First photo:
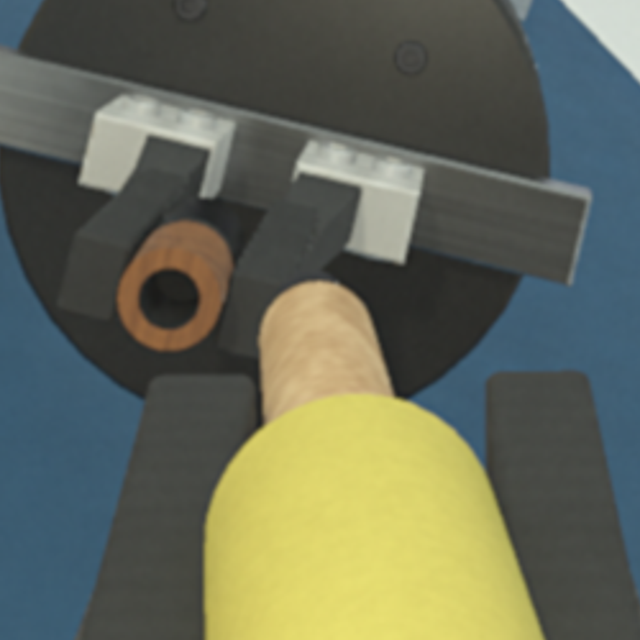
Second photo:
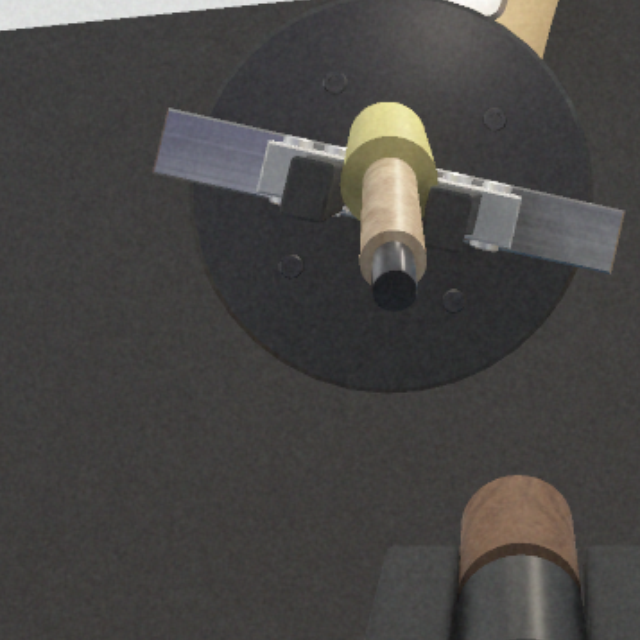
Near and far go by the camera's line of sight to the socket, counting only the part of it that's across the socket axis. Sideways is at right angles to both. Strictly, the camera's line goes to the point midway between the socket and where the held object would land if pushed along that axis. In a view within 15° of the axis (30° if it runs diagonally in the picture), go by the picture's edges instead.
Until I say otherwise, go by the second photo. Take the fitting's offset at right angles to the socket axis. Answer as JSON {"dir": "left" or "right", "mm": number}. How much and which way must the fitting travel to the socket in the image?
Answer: {"dir": "right", "mm": 14.5}

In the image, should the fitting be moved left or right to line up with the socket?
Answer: Right

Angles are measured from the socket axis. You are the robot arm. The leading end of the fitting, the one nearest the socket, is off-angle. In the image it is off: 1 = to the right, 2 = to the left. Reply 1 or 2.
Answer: 1

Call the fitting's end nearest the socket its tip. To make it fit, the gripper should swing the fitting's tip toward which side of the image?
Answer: Left

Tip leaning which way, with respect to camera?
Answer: Away from the camera.

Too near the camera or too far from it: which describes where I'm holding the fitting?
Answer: Too near the camera.

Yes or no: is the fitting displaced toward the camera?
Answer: Yes

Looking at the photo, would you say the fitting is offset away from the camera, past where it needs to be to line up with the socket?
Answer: No
